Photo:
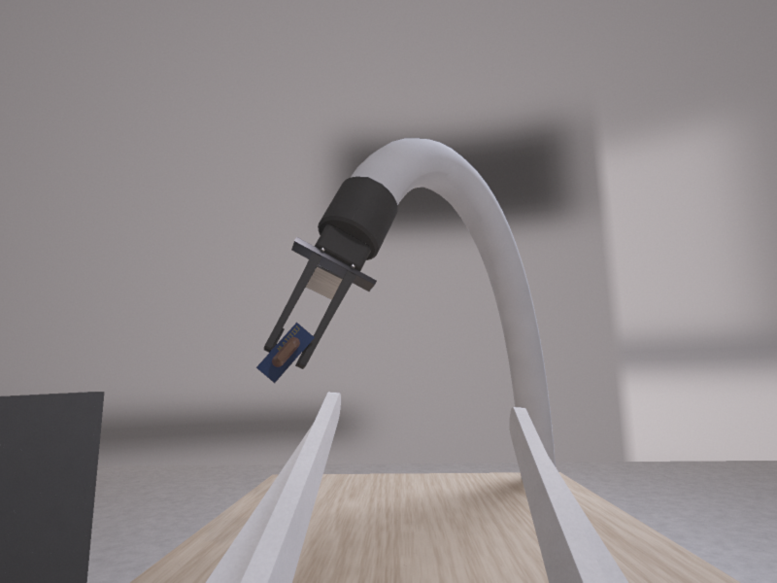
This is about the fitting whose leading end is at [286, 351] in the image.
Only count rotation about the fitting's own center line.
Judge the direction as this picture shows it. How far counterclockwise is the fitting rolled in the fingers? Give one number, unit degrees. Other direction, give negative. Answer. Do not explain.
-13
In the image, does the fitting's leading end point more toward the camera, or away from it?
toward
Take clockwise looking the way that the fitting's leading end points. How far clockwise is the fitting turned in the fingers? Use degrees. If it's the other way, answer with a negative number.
-13
